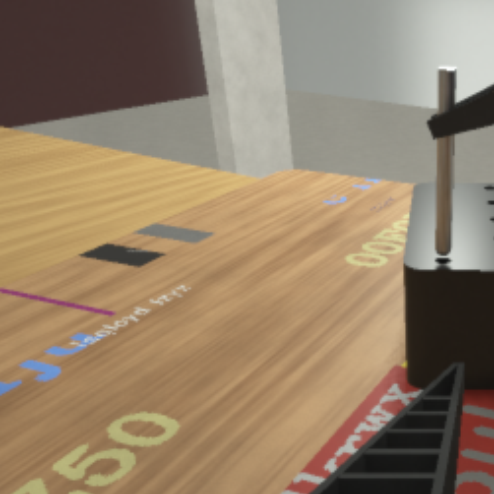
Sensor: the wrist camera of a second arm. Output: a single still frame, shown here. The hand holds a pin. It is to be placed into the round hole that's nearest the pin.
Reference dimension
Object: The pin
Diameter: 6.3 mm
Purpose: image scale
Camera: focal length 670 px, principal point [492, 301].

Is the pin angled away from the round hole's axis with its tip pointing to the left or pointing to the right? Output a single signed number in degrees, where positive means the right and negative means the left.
-1
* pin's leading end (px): [443, 255]
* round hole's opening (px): [442, 260]
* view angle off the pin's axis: 68°
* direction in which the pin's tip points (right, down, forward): [-0.05, 0.90, 0.43]
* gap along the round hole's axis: 2.1 mm
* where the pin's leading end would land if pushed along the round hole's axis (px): [443, 260]
